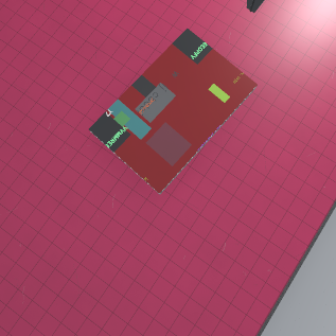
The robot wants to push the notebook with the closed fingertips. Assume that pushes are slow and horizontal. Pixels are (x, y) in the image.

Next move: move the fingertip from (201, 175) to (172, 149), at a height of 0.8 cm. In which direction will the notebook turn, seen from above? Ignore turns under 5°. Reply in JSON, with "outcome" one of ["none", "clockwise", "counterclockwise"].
{"outcome": "clockwise"}
